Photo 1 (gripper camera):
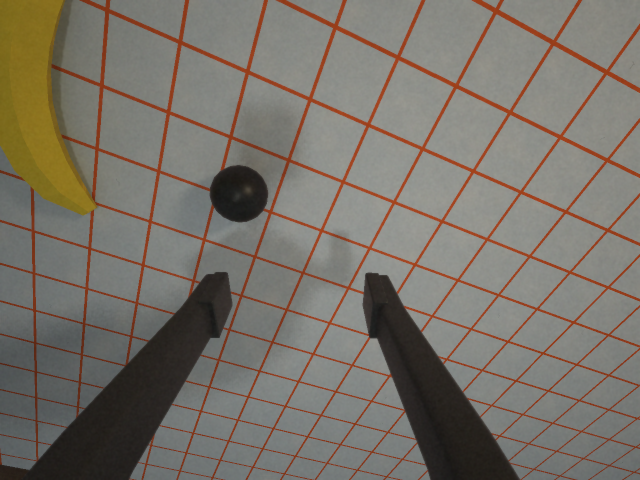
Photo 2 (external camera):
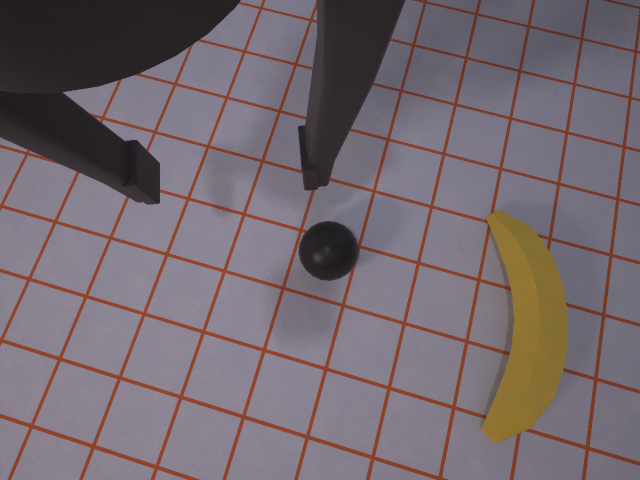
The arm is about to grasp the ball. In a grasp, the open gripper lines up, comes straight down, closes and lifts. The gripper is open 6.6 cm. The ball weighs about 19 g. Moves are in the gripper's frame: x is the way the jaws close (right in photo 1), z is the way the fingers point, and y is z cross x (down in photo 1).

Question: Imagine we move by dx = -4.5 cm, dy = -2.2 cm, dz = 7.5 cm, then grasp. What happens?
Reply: It's held firmly, and lifts cleanly.
